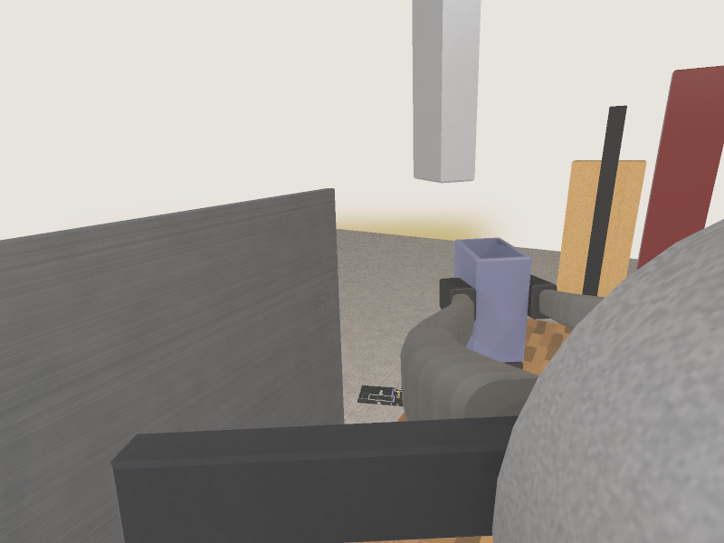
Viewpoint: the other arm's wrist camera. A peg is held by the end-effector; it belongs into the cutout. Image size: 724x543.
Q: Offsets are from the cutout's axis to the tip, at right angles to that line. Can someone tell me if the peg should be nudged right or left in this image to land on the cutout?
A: It should be nudged right.

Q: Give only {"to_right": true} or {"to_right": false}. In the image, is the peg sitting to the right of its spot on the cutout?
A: {"to_right": false}

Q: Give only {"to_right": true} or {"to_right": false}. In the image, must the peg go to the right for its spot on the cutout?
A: {"to_right": true}

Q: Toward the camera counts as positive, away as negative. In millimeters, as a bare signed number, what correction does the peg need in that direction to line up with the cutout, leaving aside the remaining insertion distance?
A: -6.6

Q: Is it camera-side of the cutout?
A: Yes.

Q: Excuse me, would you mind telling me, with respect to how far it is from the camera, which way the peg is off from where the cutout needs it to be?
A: Too near the camera
